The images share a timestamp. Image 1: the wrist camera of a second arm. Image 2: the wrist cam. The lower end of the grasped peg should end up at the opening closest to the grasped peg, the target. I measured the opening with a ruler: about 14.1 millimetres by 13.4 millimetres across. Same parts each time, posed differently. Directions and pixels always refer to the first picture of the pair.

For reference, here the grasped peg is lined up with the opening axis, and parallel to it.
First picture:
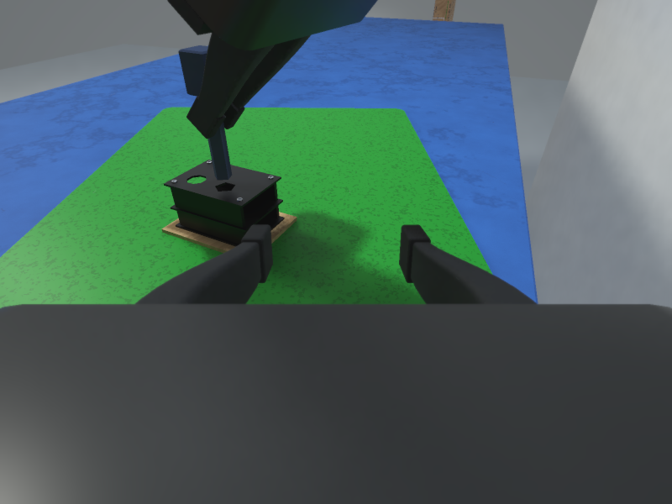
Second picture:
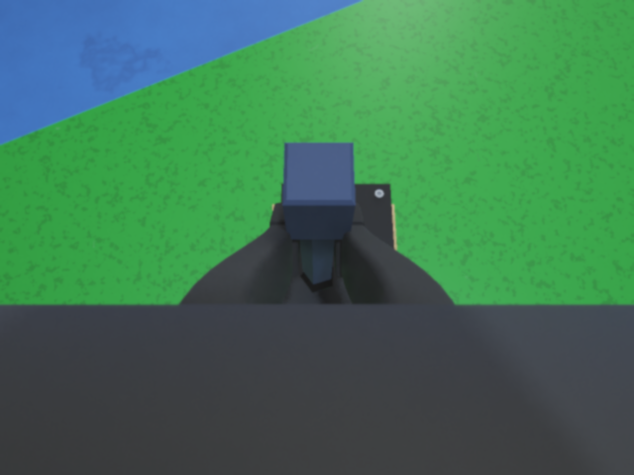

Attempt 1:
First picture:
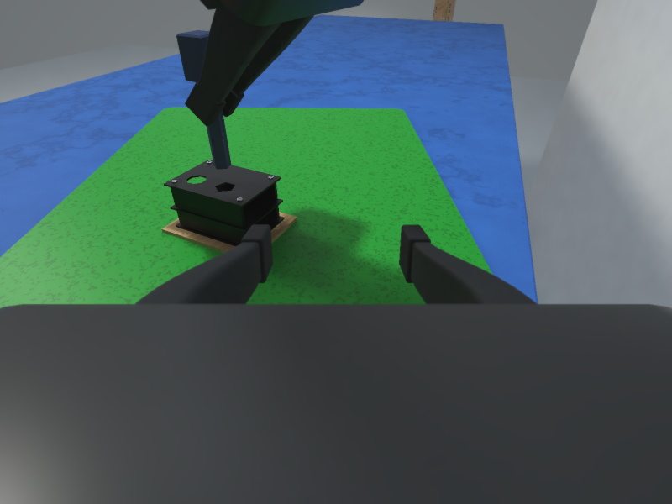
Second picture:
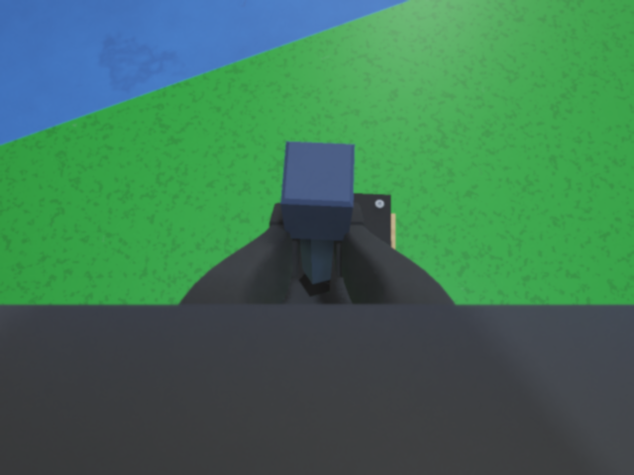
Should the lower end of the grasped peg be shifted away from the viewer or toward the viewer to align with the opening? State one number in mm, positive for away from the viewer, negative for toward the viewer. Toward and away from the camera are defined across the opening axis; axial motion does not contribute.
-0.5

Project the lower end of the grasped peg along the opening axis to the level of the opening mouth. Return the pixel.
[226, 186]

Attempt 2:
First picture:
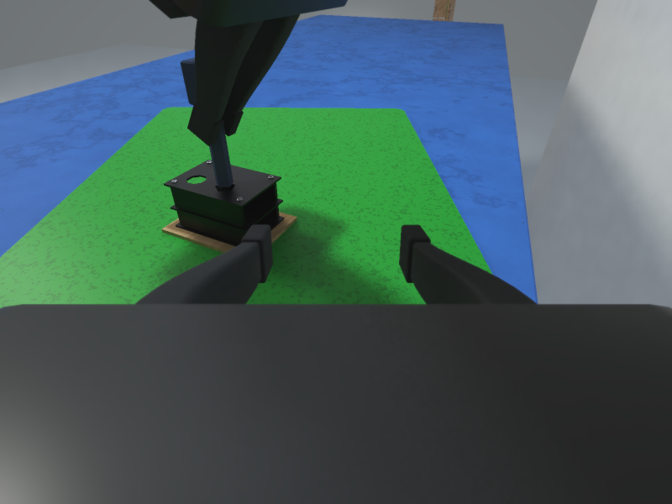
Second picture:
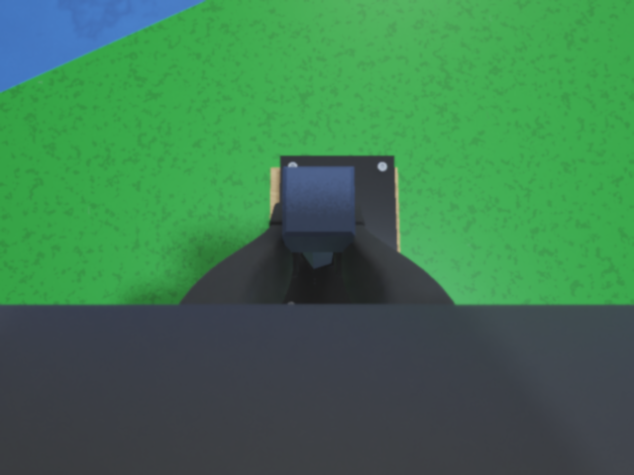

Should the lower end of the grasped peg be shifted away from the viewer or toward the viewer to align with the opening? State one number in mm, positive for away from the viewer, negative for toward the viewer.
0.1

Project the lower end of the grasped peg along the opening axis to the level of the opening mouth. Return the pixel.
[225, 187]

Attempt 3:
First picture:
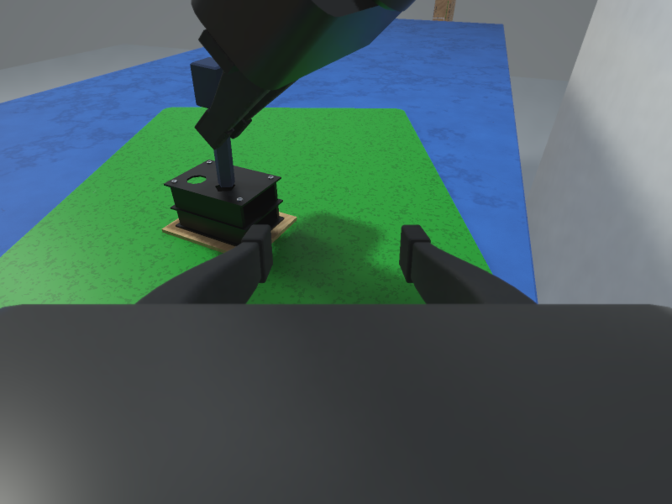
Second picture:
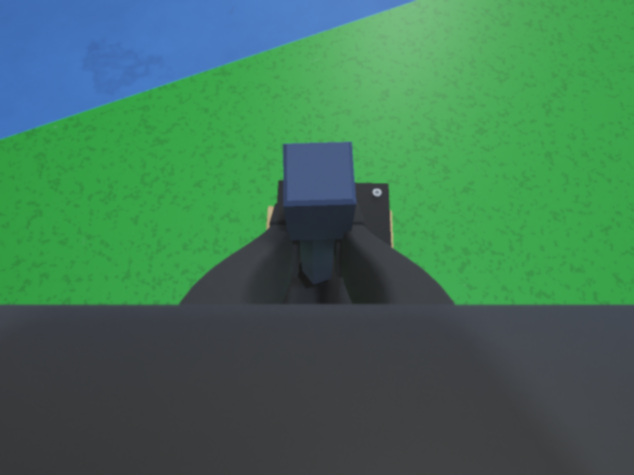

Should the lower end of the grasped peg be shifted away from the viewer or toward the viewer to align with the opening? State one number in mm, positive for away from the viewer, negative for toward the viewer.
-1.6

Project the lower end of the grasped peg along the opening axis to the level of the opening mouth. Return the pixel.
[227, 185]

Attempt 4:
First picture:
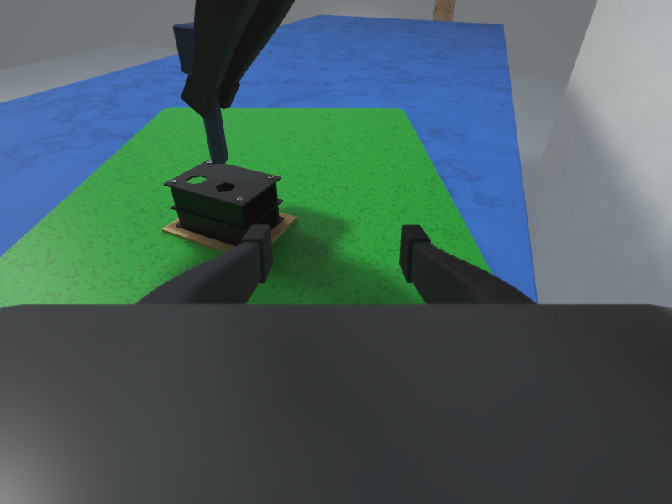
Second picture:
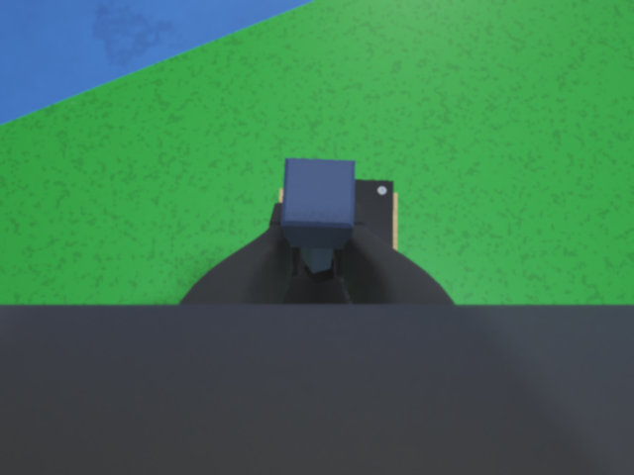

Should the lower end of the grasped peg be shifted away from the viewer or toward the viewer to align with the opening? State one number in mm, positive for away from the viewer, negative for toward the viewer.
0.5

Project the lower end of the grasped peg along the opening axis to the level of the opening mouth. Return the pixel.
[224, 187]
